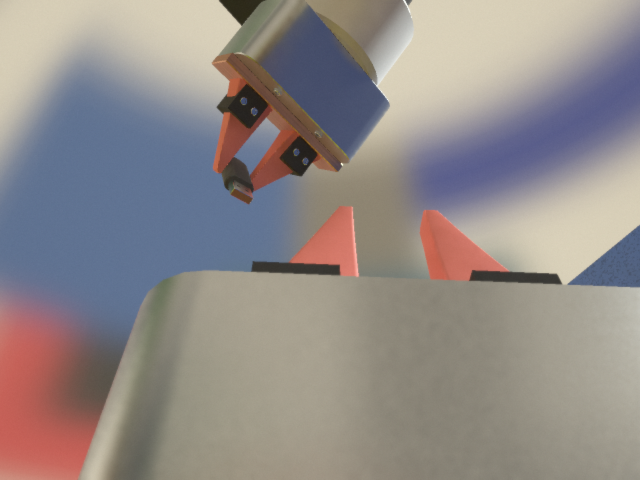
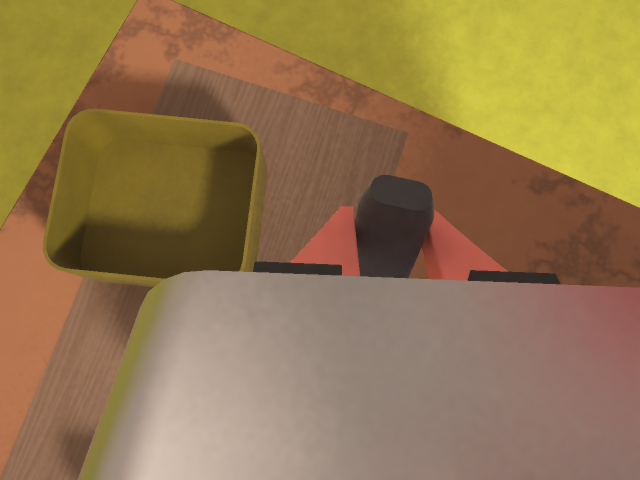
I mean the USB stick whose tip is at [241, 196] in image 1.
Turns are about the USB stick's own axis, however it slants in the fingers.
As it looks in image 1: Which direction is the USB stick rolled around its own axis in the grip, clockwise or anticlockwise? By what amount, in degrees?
Anticlockwise, 12°
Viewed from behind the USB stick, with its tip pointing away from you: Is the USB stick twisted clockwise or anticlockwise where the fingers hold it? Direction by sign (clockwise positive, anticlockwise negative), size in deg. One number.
12
